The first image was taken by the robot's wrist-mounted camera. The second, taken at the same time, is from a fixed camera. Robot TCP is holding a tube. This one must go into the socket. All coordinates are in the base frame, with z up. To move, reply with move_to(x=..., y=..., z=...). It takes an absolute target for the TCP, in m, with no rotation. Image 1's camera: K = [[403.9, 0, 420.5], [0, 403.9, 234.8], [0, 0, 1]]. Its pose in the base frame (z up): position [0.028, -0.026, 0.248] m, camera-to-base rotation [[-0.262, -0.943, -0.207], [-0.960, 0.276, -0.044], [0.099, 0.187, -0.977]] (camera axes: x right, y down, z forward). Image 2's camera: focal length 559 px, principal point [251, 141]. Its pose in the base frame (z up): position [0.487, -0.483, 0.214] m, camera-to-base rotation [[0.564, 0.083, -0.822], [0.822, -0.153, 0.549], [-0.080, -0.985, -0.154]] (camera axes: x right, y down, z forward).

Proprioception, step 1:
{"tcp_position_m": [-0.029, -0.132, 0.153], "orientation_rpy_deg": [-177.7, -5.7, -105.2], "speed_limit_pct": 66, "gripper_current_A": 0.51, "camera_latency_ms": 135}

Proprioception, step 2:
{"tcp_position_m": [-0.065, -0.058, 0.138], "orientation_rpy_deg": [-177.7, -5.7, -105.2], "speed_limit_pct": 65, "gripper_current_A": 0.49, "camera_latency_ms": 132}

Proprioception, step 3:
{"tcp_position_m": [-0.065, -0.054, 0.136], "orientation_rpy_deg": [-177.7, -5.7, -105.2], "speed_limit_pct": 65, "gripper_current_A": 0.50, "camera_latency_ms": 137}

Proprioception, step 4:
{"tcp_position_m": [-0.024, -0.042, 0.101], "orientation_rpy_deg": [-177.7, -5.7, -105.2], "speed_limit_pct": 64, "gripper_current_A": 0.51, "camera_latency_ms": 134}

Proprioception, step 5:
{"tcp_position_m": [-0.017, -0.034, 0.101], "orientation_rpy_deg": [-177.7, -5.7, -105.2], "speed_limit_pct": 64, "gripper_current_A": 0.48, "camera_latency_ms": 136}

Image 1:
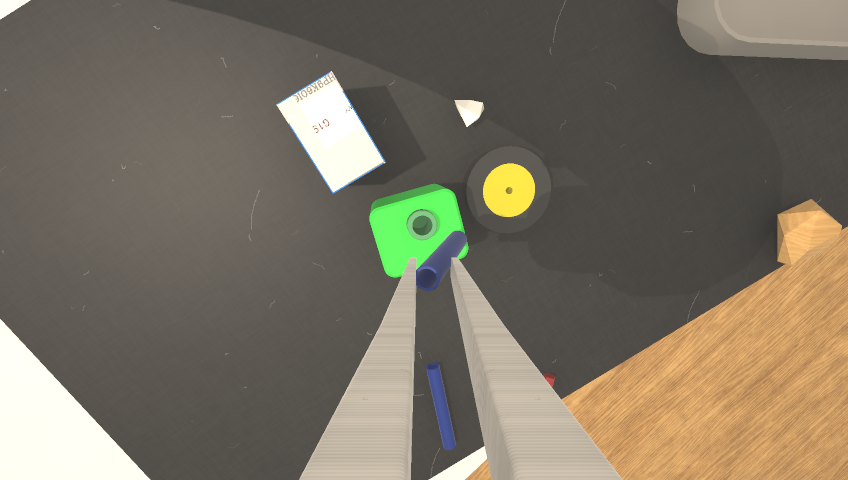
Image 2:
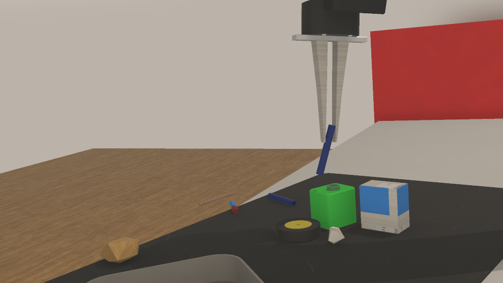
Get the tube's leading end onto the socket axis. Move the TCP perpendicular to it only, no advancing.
move_to(x=-0.009, y=-0.020, z=0.101)
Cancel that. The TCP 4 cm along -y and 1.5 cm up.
move_to(x=-0.017, y=-0.074, z=0.116)
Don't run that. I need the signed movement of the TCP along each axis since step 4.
[0.007, 0.008, 0.000]
